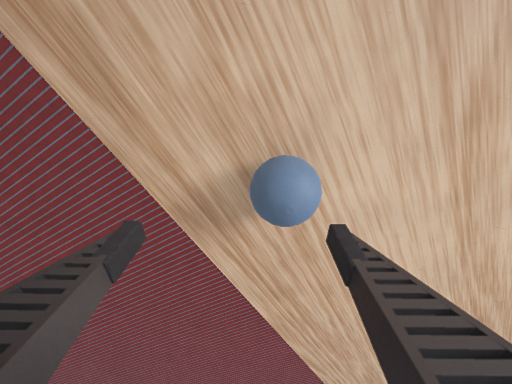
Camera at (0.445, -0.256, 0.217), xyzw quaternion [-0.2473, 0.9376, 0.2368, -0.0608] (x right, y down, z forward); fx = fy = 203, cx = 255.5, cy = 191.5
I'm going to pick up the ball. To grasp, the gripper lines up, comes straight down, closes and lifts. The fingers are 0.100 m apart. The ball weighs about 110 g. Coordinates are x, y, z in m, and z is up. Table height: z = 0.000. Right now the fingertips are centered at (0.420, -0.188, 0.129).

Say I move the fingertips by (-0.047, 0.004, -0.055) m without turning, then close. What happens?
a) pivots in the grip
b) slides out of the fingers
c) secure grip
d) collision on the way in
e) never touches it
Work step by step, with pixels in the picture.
Open fingertips: (229, 213) and (347, 215)
Their height above the table: 0.074 m
Way in: clear.
Between the pads: nothing. They close 0.003 m short of it.
Answer: e

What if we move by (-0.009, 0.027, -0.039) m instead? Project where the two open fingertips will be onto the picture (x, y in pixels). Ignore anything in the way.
(170, 226) and (298, 228)

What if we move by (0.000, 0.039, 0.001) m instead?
(127, 274) and (287, 276)
